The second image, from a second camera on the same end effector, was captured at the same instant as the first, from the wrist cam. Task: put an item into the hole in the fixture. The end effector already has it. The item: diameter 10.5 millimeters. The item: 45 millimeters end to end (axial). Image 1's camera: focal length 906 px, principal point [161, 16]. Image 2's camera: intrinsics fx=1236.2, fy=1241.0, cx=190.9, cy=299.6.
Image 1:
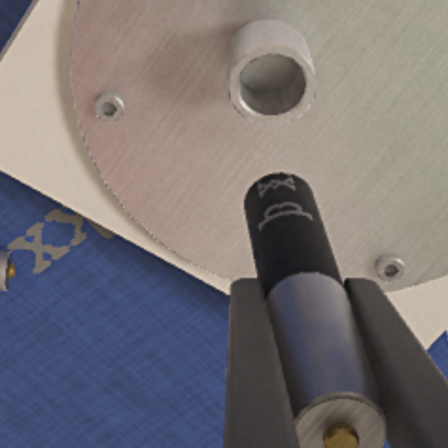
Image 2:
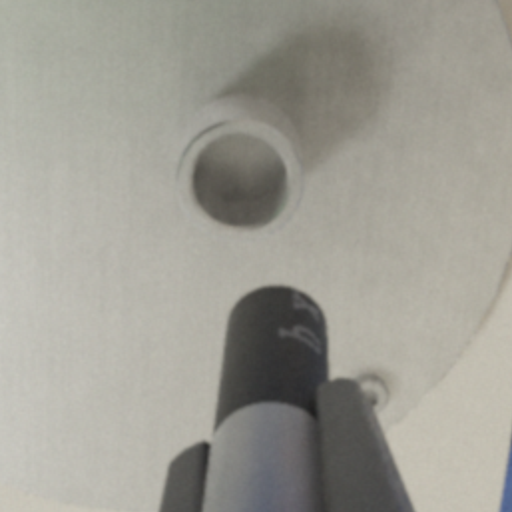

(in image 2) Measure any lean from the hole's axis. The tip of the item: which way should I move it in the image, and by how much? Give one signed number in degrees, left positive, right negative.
3°

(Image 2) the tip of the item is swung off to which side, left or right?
right

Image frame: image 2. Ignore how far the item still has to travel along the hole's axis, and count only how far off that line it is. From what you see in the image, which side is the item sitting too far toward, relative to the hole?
The right

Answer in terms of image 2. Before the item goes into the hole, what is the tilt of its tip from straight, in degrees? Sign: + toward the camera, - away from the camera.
+2°

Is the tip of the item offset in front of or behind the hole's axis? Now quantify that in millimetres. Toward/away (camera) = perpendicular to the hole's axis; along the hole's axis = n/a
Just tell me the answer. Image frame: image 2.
1.1 mm behind

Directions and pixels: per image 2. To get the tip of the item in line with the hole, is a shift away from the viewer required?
no
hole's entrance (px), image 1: [272, 86]
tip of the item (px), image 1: [278, 201]
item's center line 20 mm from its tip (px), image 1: [300, 287]
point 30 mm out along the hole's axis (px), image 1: [287, 166]
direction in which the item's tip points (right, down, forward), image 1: [-0.02, -0.36, 0.93]
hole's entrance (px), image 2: [240, 182]
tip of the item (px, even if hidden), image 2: [276, 329]
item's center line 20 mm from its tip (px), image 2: [272, 430]
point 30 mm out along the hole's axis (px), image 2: [239, 265]
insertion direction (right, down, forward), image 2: [0.04, -0.40, 0.92]
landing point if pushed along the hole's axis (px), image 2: [269, 190]
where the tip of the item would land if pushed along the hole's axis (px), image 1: [258, 73]
